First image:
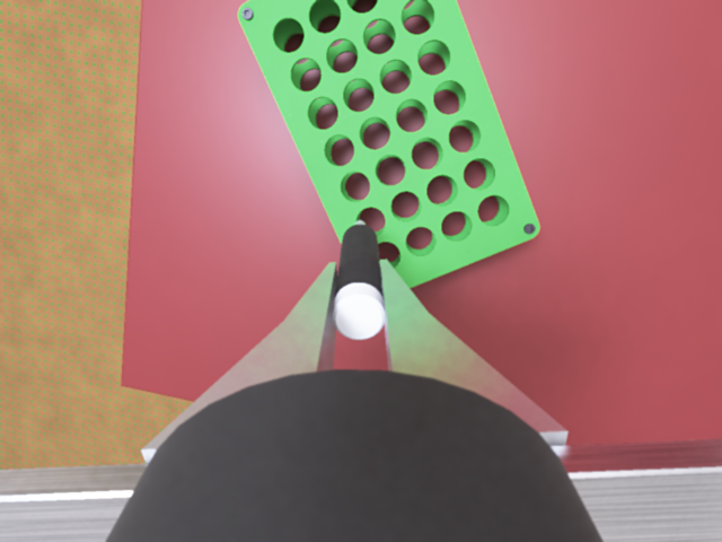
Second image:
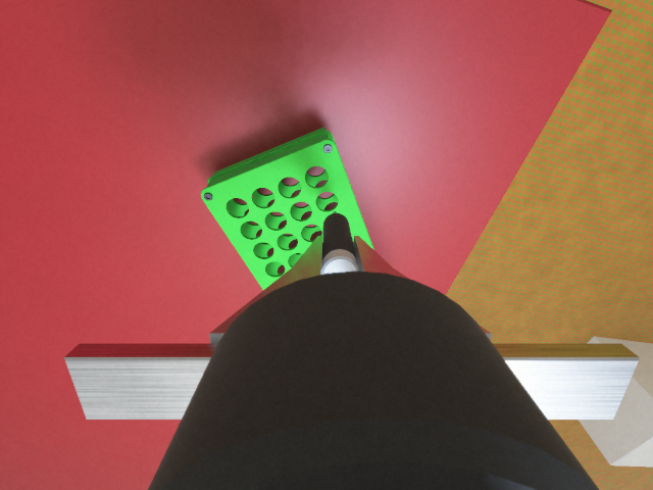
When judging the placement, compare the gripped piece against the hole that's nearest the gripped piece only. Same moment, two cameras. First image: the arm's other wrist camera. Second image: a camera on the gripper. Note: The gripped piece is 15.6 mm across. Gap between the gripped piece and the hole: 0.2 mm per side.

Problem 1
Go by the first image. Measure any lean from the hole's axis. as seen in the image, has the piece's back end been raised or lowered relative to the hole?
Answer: it's been lowered.
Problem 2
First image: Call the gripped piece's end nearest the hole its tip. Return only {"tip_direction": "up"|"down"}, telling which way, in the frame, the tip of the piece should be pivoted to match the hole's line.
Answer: {"tip_direction": "down"}
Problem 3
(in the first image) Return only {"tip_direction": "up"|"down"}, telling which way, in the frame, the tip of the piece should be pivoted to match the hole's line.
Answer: {"tip_direction": "down"}
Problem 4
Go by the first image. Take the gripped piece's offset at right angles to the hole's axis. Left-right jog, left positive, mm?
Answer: -4.7 mm
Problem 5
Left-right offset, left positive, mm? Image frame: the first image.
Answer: 4.7 mm
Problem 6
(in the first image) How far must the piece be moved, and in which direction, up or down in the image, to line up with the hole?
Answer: 1.9 mm down
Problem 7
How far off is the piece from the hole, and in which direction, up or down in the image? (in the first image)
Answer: 1.9 mm up
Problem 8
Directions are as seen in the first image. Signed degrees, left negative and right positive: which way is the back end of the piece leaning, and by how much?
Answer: +4.9°
